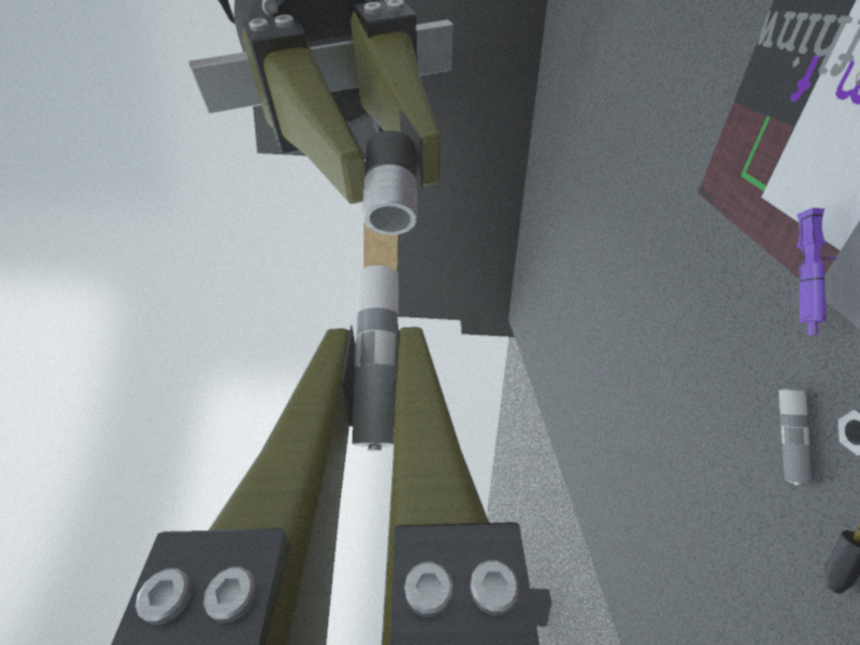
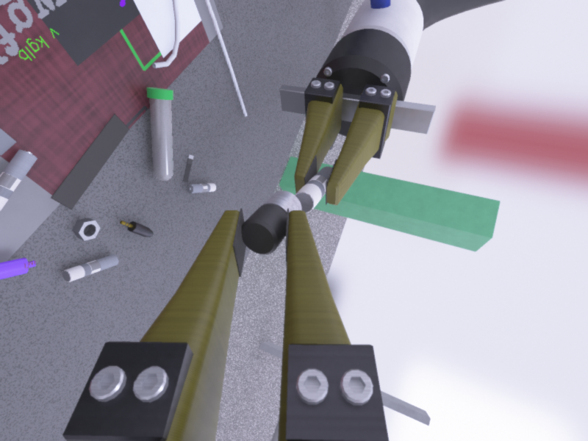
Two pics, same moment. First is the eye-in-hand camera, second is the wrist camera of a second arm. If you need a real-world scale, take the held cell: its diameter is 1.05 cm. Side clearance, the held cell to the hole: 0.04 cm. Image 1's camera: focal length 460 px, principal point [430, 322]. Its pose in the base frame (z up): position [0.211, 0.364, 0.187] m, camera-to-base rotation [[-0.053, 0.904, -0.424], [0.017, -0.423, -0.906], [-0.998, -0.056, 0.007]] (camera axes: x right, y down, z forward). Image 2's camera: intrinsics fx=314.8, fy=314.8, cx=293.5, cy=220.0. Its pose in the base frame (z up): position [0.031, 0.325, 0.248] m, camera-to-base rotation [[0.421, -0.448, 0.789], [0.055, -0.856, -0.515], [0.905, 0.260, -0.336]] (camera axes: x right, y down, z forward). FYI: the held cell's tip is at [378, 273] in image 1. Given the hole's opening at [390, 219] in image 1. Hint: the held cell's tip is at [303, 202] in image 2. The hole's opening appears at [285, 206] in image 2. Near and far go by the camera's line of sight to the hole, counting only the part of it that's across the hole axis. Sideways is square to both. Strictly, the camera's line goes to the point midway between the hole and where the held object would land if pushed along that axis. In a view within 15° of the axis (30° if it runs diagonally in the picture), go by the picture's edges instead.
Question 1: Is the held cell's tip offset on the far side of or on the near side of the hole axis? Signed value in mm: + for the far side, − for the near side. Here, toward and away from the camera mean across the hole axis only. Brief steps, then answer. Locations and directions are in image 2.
Image 2: tip at [303, 202], hole at [285, 206]
Image 1: tip at [378, 273], hole at [390, 219]
Let g be the gap along the axis, d the offset away from image 2's camera, and s the offset to the right in image 2
s ≈ 4.9 mm
In image 2 it looks 6.6 mm out along the axis: 0.57 g - 0.82 d + 0.03 s = 6.6
In image 1 it looks 14.1 mm out along the axis: 0.79 g + 0.5 d + 0.35 s = 14.1
Solving: g = 14.3 mm, d = 2.1 mm
So: 2.1

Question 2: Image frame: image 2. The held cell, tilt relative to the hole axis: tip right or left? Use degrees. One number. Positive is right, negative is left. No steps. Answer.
-2

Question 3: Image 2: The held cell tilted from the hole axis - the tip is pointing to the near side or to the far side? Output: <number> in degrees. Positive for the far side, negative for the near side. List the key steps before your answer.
Tip at [303, 202]
30 mm back along its center line: [321, 182]
If it were straight, that would be at [321, 178]
The difference has a component of 2.9 px to the far side
At about 1.69 px/mm, that's 2.9 / 1.69 = 1.7 mm
Its back end leans asin(1.7 / 30) = 3° that way, so its tip points to the near side
So: -3

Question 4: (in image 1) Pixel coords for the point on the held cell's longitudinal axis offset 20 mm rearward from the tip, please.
[376, 345]

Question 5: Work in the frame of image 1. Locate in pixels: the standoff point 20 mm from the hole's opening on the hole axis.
[389, 284]

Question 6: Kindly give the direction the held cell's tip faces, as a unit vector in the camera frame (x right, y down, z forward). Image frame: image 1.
[-0.02, -0.93, 0.36]

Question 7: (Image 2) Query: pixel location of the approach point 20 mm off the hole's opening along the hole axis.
[301, 187]

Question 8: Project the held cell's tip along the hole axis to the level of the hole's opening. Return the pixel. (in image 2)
[292, 217]

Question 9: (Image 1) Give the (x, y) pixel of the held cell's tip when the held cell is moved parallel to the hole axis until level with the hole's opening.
[379, 229]
